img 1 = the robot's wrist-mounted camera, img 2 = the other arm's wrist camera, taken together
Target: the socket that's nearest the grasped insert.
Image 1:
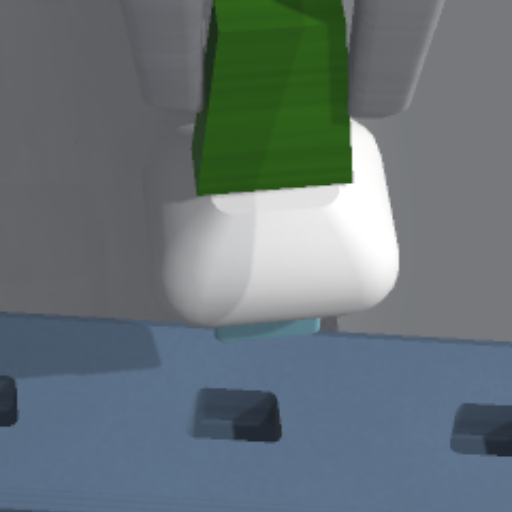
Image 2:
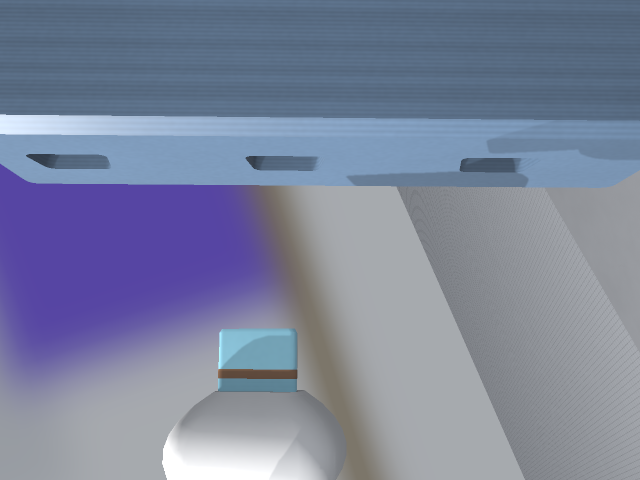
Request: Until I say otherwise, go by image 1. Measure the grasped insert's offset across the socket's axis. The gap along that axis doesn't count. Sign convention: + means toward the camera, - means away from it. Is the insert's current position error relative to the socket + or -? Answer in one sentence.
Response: The error is +.
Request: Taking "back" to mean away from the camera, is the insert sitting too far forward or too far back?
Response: too far forward
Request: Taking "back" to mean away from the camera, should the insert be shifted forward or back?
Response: back
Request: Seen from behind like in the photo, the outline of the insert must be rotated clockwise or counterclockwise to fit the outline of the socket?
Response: clockwise
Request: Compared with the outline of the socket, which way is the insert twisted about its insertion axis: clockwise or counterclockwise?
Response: It's twisted counterclockwise.
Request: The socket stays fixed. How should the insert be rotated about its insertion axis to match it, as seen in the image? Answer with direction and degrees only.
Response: clockwise 10 degrees
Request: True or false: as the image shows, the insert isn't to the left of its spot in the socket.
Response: True
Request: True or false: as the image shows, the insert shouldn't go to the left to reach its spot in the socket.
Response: False
